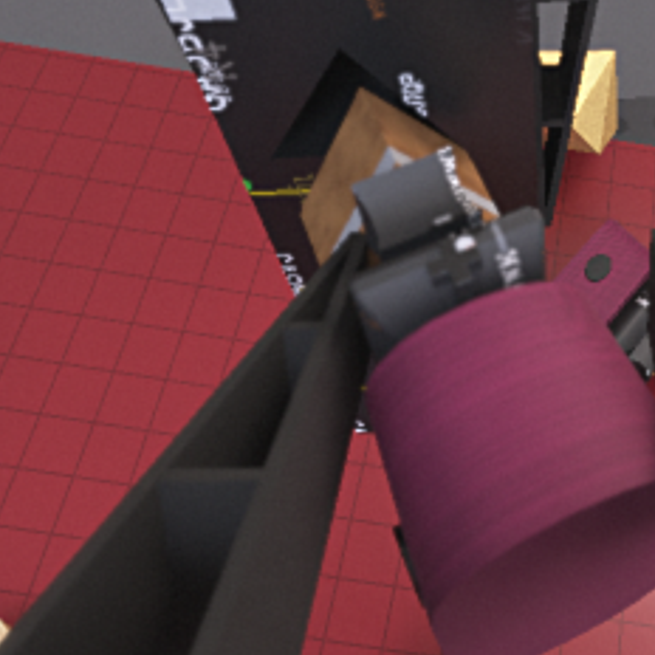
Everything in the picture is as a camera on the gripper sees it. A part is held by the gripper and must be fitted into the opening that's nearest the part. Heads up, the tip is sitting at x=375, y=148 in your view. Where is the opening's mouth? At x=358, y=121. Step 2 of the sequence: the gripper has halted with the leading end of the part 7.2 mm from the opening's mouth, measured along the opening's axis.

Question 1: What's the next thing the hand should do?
Tilt the part's rear end 21° left and 5° away from the camera, pivoting on its tip. Move the part 2.7 mm left and 3.5 mm away from the camera. Then push it straight in.
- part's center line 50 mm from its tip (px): x=510, y=445
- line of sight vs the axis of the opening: 55°
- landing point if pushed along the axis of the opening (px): x=377, y=109
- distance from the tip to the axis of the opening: 4.4 mm
